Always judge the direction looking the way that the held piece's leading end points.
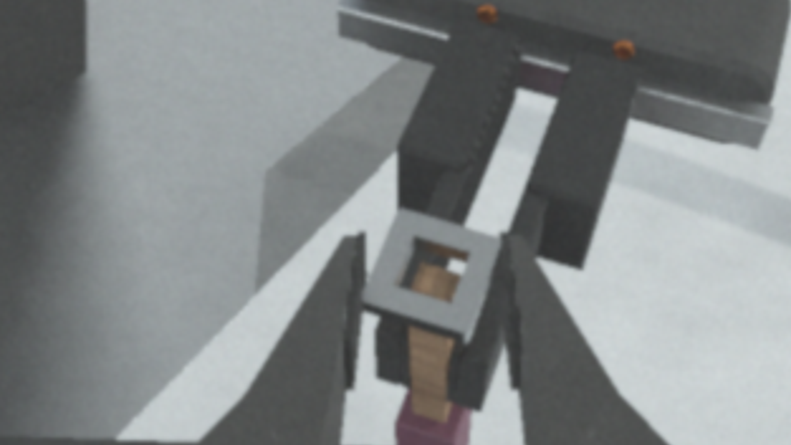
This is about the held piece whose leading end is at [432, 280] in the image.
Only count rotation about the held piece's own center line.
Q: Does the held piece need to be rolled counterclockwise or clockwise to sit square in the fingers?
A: Counterclockwise

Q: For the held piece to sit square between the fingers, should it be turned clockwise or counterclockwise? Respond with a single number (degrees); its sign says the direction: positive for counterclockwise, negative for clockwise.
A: 19
